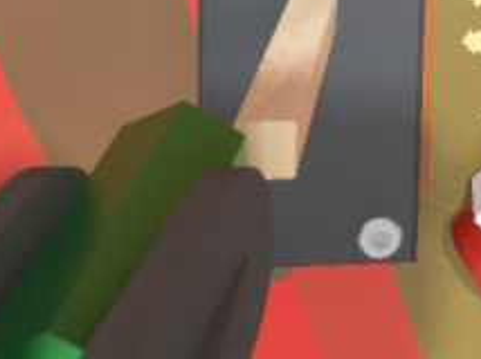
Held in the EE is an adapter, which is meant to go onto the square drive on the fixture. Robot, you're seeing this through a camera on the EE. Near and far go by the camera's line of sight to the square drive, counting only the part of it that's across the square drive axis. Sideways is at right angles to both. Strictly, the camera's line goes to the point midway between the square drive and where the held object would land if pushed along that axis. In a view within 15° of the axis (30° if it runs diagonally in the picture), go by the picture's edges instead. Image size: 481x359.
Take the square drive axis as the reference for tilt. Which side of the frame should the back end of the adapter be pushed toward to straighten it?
Right
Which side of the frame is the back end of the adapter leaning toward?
Left
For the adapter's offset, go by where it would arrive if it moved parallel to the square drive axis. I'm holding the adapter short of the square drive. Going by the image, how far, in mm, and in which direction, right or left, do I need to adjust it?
7.1 mm, right
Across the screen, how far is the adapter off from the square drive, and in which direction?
7.1 mm to the left
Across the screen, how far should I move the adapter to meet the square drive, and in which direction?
7.1 mm to the right
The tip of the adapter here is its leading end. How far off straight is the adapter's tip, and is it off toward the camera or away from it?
12°, toward the camera
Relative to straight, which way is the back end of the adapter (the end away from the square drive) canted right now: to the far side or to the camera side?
Far side
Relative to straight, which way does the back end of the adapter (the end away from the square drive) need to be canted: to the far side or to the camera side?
Camera side
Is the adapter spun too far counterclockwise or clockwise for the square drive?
Clockwise
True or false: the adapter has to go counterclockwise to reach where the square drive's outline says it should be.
True.
